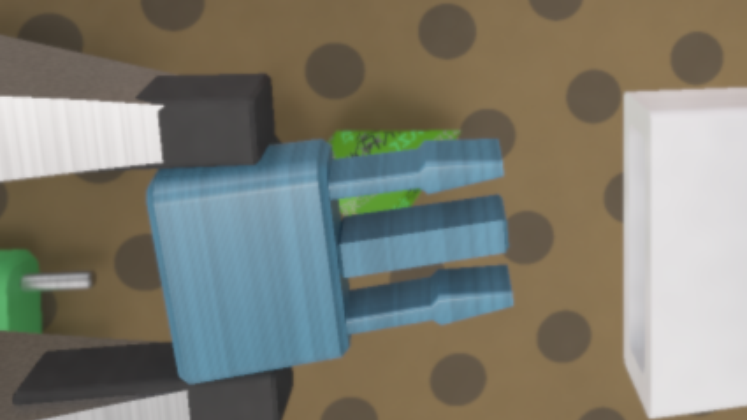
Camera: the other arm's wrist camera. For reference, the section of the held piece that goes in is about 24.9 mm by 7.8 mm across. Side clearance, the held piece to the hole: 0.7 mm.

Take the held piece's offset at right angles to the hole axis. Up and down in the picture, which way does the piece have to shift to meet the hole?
Down
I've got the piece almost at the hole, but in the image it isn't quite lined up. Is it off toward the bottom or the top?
top
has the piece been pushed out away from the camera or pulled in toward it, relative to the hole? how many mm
pushed out away from the camera, 32.6 mm
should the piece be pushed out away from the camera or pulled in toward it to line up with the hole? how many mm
pulled in toward the camera, 32.6 mm
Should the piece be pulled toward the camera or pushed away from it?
pulled
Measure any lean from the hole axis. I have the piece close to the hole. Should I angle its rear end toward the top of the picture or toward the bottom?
Top
